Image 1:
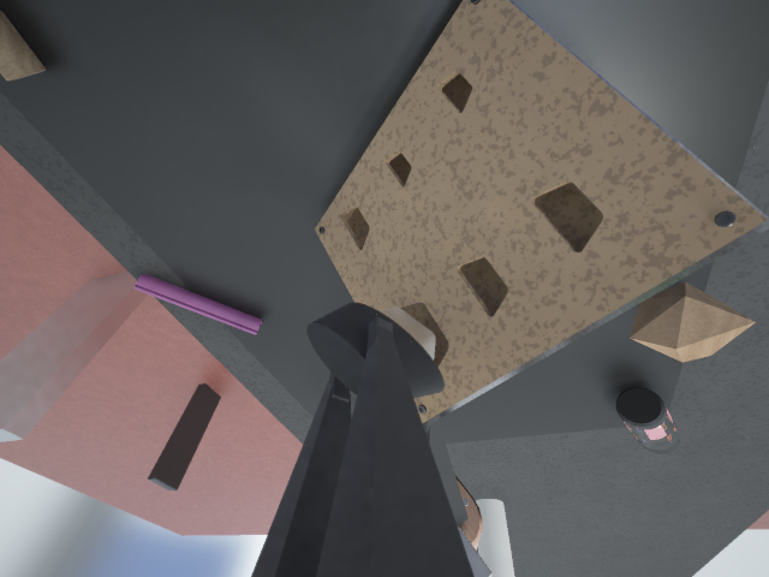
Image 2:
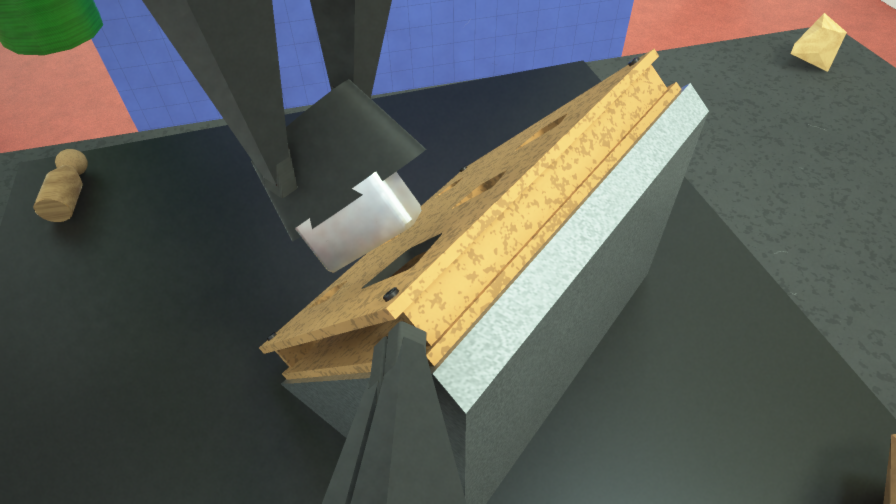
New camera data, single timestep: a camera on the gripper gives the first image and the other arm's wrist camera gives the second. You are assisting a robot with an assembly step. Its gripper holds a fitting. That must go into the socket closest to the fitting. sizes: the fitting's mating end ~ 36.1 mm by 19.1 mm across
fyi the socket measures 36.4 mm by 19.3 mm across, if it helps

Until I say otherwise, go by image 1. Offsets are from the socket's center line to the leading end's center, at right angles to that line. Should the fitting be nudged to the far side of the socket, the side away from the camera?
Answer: No

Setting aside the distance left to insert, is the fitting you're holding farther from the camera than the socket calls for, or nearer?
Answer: Farther

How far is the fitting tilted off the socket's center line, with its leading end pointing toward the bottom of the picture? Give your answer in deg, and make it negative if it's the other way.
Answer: -2

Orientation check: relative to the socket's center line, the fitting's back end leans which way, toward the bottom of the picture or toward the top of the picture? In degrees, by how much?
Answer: down, 2°

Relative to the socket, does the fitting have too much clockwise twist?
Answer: No.

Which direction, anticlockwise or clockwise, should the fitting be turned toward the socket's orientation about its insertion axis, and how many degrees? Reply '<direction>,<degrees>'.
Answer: clockwise,23

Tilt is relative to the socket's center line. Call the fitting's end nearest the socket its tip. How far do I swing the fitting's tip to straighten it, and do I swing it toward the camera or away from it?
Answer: 2°, toward the camera

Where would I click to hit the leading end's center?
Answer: (409, 336)

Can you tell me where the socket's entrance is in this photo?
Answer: (422, 333)

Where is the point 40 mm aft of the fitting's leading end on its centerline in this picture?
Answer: (343, 361)

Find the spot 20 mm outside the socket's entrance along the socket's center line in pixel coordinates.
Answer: (394, 342)

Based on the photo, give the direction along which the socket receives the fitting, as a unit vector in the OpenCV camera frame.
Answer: [0.67, -0.08, 0.74]

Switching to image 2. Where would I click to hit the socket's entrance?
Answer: (404, 260)

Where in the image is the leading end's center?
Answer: (383, 237)

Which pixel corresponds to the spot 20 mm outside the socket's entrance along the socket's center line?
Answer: (361, 207)

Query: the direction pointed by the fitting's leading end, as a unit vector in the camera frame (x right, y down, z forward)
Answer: [0.58, 0.79, 0.19]

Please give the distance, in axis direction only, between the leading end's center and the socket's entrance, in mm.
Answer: 9.1 mm

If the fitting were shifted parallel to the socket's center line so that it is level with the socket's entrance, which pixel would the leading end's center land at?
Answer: (402, 261)

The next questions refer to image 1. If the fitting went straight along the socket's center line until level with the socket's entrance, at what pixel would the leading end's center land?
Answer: (421, 333)

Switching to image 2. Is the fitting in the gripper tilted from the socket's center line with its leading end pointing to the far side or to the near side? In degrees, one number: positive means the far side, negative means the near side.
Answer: 2

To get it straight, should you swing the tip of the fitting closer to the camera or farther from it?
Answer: closer
